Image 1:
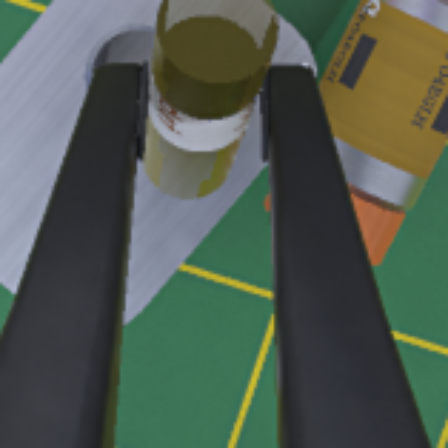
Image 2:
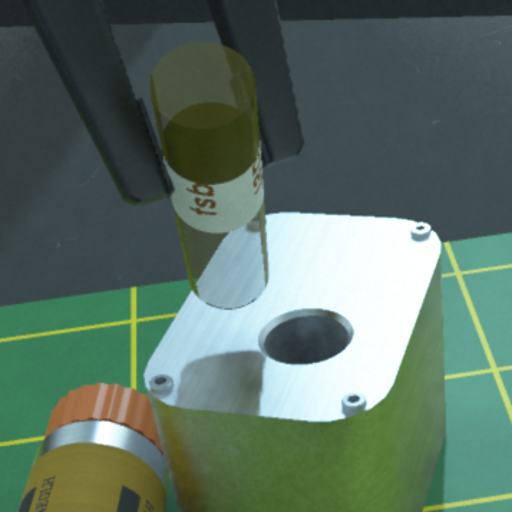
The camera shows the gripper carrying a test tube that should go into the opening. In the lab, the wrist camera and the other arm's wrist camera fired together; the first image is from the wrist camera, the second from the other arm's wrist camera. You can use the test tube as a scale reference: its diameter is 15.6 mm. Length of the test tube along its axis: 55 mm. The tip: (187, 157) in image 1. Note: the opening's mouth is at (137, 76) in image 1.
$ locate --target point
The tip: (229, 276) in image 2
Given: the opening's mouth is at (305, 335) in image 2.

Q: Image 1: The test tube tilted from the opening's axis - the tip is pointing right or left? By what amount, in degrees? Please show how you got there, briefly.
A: Tip at (187, 157)
50 mm back along its center line: (214, 40)
If it were straight, that would be at (172, 221)
The difference has a component of 40.6 px right
At about 7.77 px/mm, that's 40.6 / 7.77 = 5.2 mm
Its tail end leans asin(5.2 / 50) = 6° that way, so its tip points left
Answer: Left, 6°

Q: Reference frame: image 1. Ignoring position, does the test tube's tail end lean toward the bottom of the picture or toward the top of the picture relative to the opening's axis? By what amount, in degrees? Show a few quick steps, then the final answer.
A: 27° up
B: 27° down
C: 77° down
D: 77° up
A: Tip at (187, 157)
50 mm back along its center line: (214, 40)
If it were straight, that would be at (172, 221)
The difference has a component of 174.6 px toward the top of the picture
At about 7.71 px/mm, that's 174.6 / 7.71 = 22.6 mm
Its tail end leans asin(22.6 / 50) = 27° that way, so its tip points toward the bottom of the picture
Answer: A

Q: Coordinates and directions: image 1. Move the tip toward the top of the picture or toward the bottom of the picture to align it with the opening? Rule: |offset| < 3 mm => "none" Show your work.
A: Tip at (187, 157), opening at (137, 76)
Gap along the axis ≈ 9.7 mm
Pushed straight in, it lands at (189, 148)
Its miss has a component of 71.7 px toward the bottom of the picture
Scale that way ≈ 5.51 px/mm
Offset = 71.7 / 5.51 = 13.0 mm
Answer: Up

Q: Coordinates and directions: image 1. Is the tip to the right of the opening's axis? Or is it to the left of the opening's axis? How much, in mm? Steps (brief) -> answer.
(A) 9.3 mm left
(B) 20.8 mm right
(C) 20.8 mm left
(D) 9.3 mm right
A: Tip at (187, 157), opening at (137, 76)
Gap along the axis ≈ 9.7 mm
Pushed straight in, it lands at (189, 148)
Its miss has a component of 51.8 px right
Scale that way ≈ 5.55 px/mm
Offset = 51.8 / 5.55 = 9.3 mm
Answer: D

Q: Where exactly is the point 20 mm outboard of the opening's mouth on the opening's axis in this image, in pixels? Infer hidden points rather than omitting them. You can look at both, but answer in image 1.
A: (126, 87)

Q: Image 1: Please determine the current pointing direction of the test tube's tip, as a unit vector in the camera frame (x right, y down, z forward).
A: [-0.11, 0.38, 0.92]

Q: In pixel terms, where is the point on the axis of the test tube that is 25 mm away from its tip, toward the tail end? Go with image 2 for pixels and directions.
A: (218, 201)

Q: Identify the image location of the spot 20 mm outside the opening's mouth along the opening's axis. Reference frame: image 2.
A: (293, 245)

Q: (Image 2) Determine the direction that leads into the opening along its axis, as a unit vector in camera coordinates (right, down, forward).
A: [0.07, 0.71, 0.70]

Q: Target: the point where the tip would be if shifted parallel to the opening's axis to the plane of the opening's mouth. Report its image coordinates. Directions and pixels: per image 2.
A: (236, 318)

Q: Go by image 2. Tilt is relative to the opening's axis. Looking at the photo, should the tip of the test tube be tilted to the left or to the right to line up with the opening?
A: To the right.
